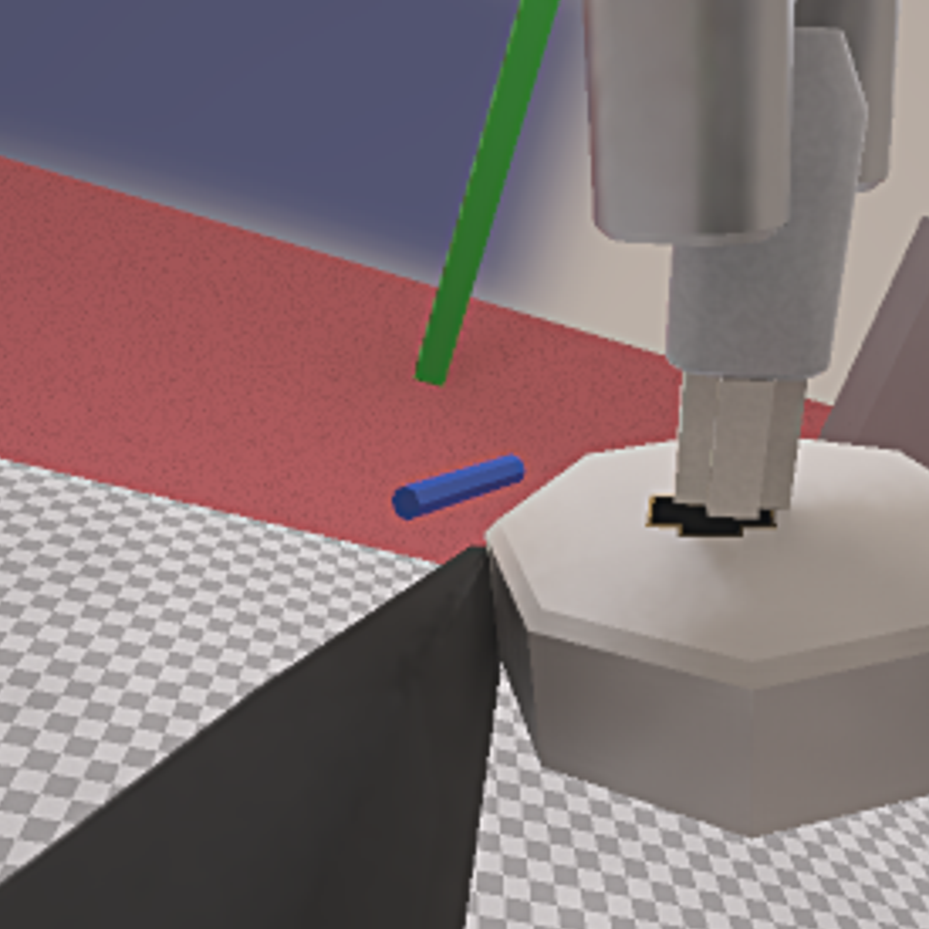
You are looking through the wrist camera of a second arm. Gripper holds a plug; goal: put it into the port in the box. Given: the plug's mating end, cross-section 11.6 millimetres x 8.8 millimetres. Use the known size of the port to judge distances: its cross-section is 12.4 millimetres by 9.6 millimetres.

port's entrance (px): (710, 510)
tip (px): (729, 493)
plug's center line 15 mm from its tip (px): (744, 357)
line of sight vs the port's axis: 65°
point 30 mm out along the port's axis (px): (708, 221)
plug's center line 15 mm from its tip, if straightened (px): (730, 355)
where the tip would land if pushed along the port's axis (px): (729, 510)
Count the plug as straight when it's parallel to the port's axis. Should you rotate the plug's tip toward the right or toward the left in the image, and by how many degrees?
Toward the right, 5°
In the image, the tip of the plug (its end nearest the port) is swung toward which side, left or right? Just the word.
left
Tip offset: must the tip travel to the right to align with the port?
no
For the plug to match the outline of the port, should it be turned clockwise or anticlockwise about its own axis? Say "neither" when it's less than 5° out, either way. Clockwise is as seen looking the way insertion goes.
neither
